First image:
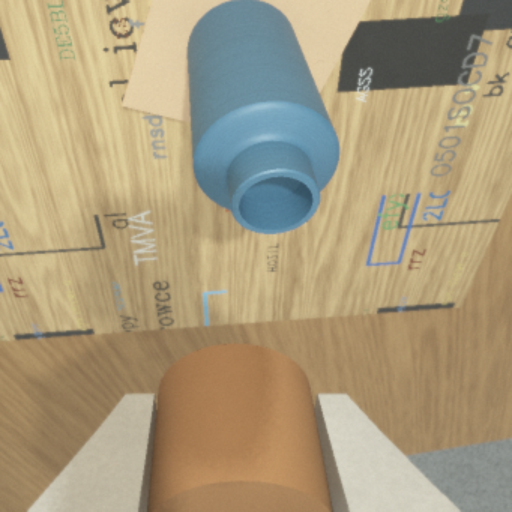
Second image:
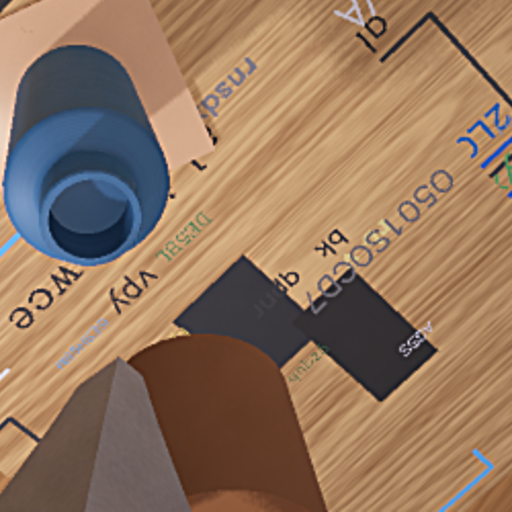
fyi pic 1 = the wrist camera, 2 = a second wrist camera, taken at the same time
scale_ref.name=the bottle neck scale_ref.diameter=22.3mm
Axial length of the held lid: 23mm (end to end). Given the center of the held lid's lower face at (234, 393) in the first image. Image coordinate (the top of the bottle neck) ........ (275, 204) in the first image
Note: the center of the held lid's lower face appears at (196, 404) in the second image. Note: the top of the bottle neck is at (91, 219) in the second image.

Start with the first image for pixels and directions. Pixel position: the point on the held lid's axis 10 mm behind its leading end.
(236, 447)

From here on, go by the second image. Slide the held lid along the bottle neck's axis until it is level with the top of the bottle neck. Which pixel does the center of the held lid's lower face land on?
(151, 249)

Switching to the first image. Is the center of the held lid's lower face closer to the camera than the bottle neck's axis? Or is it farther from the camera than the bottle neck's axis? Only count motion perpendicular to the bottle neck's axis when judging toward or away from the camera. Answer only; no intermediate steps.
Farther

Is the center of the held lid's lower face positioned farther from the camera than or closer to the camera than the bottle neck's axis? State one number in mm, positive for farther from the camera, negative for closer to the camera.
2

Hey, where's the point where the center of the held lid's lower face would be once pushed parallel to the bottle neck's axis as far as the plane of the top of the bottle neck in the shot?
(217, 219)

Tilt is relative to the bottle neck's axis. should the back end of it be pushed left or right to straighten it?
right

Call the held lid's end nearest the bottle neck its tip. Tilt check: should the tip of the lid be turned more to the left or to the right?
left

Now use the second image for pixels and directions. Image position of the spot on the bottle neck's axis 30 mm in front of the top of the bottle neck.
(102, 305)

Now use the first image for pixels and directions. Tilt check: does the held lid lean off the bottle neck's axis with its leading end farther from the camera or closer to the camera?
Farther

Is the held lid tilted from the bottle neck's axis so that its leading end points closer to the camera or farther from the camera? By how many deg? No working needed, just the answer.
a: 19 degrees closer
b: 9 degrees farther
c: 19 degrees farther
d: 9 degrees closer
b

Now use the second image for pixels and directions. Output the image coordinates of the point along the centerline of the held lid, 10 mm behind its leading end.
(206, 468)

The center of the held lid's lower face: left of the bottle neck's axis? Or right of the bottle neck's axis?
Right
